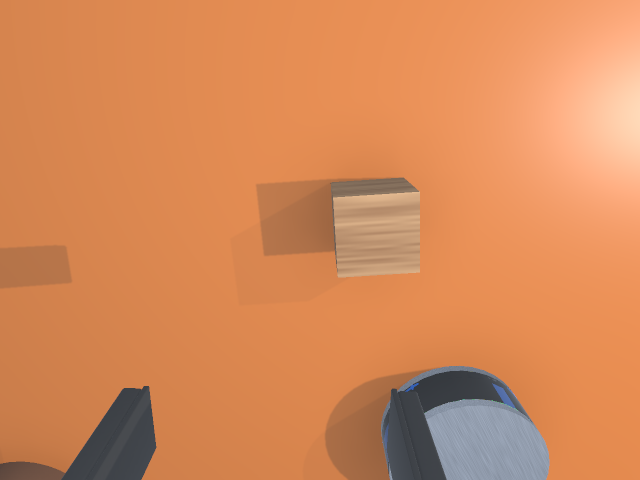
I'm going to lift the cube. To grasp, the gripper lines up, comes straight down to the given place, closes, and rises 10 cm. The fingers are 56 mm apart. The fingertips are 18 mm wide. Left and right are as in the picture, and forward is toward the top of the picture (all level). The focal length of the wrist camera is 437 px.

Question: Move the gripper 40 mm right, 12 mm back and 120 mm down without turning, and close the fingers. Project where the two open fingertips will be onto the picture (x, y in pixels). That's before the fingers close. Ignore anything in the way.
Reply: (319, 273) and (429, 275)

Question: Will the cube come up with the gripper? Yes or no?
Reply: No

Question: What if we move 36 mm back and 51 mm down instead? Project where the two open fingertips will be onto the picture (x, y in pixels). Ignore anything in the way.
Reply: (213, 404) and (363, 406)

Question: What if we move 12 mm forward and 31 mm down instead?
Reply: (185, 311) and (374, 313)

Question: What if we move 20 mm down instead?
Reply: (178, 368) and (377, 370)

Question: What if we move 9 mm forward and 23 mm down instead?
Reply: (179, 333) and (377, 335)
